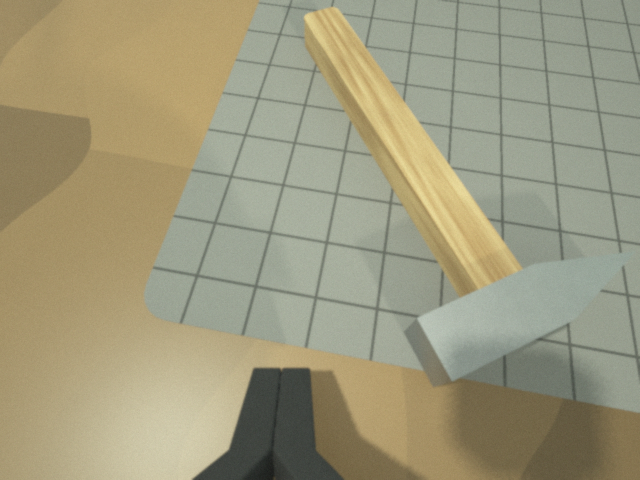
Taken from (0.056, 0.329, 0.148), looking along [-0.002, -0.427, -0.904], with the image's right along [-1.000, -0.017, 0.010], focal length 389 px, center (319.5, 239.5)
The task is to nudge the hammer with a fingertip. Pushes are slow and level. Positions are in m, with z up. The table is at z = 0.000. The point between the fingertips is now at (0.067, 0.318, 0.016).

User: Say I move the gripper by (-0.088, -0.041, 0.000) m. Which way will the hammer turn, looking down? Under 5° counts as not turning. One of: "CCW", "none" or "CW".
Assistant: none

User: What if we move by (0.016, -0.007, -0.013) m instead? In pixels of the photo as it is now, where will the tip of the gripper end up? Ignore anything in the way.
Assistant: (242, 364)

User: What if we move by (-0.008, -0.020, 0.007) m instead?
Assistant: (307, 317)

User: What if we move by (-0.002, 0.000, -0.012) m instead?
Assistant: (290, 387)
